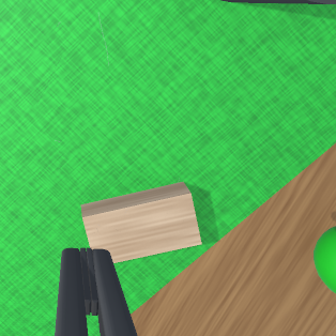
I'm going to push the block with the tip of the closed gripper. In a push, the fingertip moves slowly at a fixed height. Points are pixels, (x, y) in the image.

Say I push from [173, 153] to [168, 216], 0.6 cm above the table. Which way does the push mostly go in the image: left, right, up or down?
down

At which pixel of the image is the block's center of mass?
[139, 224]

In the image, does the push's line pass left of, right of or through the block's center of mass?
Right of it

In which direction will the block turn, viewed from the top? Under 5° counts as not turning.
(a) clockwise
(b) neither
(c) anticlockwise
a
